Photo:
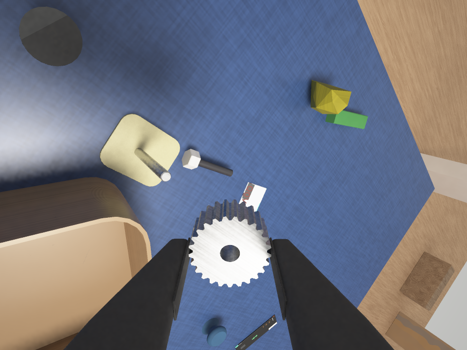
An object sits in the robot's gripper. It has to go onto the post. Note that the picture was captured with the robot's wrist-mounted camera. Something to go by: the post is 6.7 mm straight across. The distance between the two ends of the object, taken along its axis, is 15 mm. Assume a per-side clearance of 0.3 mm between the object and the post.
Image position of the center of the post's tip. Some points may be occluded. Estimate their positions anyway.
[166, 176]
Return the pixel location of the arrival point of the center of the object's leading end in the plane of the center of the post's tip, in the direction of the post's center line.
[167, 176]
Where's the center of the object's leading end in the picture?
[230, 232]
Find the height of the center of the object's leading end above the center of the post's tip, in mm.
72 mm
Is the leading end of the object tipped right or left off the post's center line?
right
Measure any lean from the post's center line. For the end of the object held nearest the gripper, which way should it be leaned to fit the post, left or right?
right
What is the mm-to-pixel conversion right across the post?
1.6
